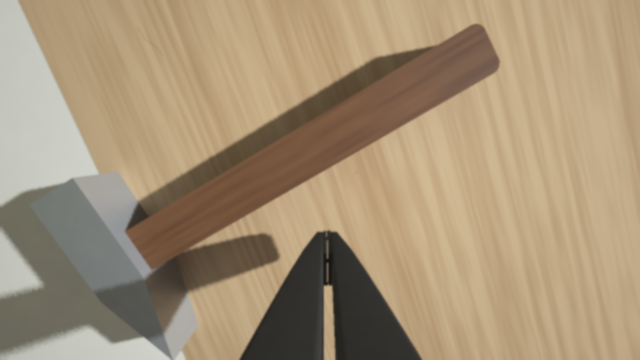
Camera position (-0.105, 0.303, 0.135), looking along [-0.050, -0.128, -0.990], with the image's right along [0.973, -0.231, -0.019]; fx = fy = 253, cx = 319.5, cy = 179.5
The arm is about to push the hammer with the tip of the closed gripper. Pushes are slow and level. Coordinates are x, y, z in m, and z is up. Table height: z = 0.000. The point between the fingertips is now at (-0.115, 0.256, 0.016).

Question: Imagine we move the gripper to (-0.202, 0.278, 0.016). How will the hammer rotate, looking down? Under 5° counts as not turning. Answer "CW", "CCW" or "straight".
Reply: CCW
